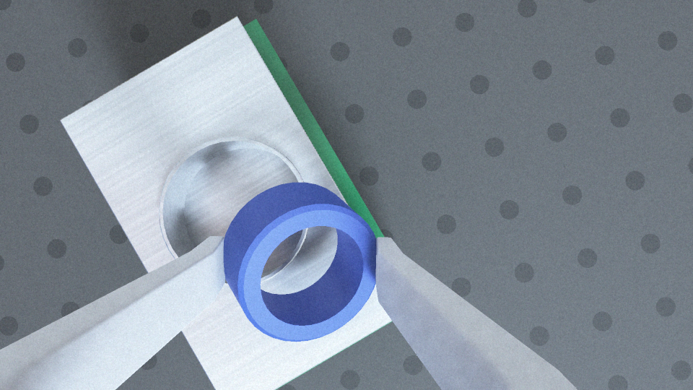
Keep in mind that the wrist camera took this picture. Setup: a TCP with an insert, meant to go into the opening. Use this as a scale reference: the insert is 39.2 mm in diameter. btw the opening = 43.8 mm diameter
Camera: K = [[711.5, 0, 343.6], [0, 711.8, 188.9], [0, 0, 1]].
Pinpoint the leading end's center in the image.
(290, 248)
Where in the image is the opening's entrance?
(233, 212)
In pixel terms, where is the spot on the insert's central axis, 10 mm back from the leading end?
(303, 264)
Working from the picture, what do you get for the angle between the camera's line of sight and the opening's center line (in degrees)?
9.5
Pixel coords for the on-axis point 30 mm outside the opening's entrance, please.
(215, 213)
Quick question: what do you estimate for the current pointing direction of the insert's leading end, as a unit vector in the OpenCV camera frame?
[-0.39, -0.34, 0.85]
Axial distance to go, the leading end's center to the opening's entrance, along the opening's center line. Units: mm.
Can't tell exactly when looking along the axis: roughly 11 to 34 mm. A side view would settle it.
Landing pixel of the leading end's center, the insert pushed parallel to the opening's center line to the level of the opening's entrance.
(296, 244)
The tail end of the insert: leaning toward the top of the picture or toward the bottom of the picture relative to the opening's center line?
Down
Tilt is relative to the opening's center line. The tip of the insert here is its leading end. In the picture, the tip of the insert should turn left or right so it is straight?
right
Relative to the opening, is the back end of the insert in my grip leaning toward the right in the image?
Yes
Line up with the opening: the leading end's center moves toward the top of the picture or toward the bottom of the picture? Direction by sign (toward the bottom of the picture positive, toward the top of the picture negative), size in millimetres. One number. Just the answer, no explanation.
-9.9
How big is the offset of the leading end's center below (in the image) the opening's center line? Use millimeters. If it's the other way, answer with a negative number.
9.9
